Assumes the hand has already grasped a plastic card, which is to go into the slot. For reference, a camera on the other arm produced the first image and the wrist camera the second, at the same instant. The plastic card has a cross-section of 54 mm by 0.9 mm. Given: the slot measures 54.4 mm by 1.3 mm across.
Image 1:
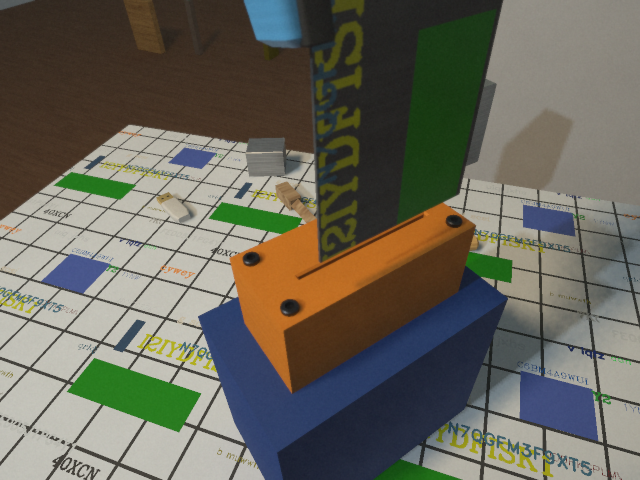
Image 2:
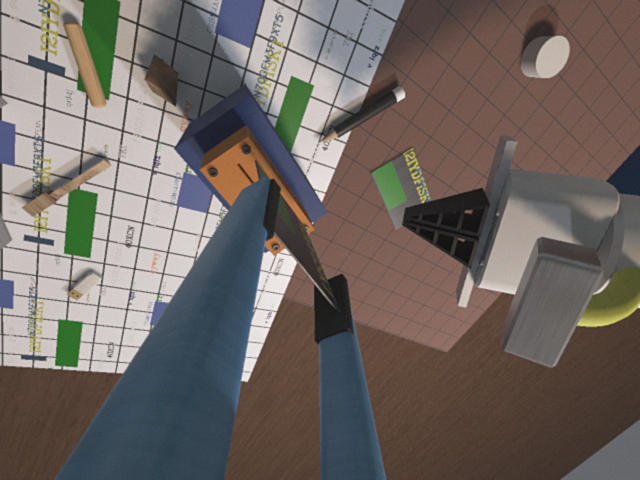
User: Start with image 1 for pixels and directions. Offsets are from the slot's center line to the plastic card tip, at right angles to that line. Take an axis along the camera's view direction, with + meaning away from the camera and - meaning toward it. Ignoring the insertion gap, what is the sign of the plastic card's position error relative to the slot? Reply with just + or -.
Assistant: -

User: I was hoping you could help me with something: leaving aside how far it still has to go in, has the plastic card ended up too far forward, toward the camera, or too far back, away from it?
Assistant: forward

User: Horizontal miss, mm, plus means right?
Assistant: 8.4 mm

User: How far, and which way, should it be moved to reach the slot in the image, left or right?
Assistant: 8.4 mm left
